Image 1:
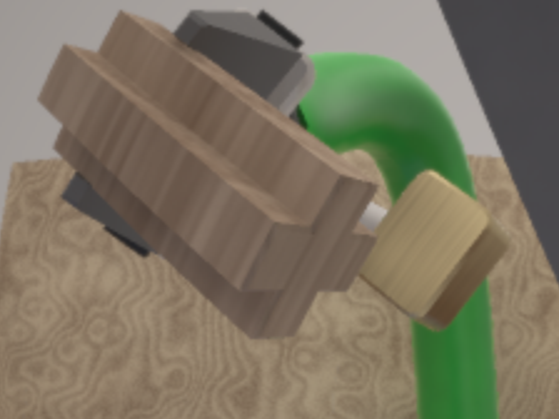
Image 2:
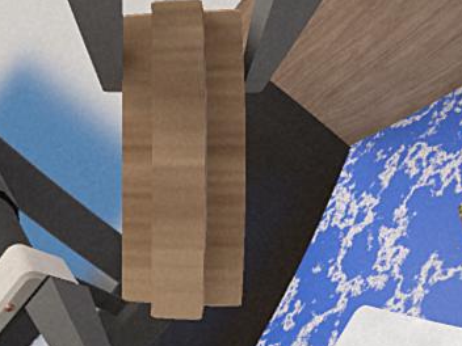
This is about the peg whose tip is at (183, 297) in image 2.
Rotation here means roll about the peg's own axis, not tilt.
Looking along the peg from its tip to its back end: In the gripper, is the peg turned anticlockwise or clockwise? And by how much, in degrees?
13° anticlockwise
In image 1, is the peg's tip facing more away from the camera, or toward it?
Toward
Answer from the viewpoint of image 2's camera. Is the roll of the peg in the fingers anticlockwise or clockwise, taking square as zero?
Clockwise
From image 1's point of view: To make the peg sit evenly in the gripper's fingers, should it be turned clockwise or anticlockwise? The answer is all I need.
Clockwise
